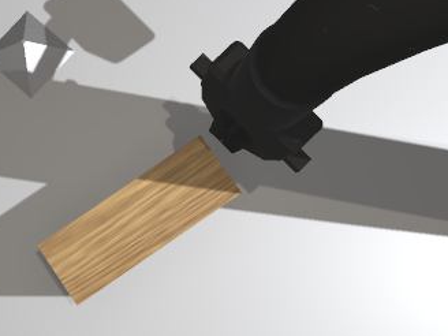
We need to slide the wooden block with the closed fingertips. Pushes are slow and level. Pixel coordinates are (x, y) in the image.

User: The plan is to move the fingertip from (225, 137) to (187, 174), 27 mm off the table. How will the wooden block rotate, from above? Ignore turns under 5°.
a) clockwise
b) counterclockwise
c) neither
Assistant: c
